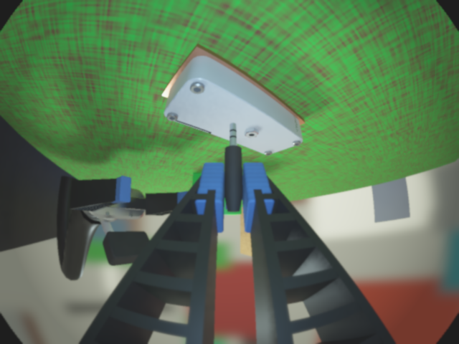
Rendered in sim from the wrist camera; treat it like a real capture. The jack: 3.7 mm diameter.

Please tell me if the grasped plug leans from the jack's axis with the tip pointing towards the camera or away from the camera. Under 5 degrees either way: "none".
none
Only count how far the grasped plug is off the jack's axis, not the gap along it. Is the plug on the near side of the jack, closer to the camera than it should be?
Yes
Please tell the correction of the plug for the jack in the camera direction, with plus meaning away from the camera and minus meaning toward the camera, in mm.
+22.6 mm
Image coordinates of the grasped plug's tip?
[232, 123]
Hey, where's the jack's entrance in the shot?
[251, 134]
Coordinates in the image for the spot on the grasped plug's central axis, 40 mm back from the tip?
[233, 204]
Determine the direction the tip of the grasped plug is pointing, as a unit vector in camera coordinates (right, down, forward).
[0.00, -0.96, 0.28]
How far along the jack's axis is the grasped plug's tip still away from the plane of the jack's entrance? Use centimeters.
0.54 cm
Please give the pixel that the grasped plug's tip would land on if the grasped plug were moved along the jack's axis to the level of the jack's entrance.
[232, 115]
